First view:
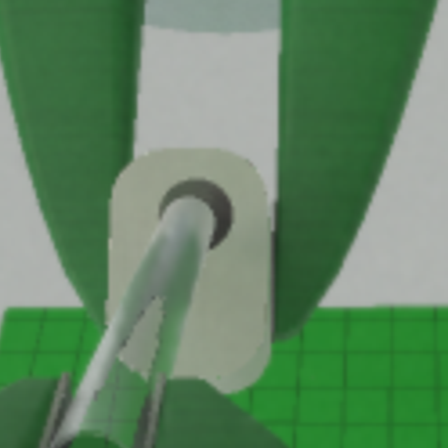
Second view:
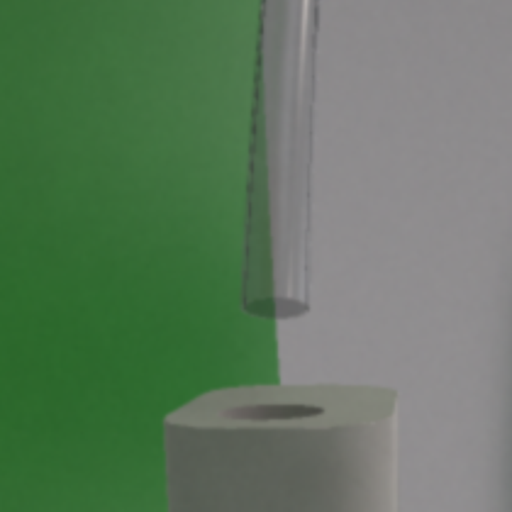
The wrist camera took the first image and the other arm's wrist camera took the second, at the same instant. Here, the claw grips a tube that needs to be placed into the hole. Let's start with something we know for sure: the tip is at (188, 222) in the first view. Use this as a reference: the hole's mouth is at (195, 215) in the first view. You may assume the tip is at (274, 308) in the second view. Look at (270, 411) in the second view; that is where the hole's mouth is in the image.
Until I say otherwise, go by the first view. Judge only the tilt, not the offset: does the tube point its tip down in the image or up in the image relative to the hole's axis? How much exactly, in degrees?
up, 22°
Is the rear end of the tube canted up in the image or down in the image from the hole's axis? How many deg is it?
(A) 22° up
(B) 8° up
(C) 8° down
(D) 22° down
D
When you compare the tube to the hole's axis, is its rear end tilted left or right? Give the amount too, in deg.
right, 1°
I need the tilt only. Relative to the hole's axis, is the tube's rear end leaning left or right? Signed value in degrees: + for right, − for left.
1
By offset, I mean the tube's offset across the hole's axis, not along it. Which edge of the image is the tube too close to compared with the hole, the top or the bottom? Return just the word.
bottom
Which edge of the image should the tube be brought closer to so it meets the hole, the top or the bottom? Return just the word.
top
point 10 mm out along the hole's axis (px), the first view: (190, 202)
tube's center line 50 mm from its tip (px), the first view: (156, 304)
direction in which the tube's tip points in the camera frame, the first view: [-0.03, -0.25, 0.97]
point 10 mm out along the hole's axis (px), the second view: (269, 319)
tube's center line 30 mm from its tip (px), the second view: (285, 78)
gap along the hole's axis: 11.1 mm
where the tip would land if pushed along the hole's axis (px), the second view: (276, 407)
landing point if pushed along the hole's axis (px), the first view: (194, 236)
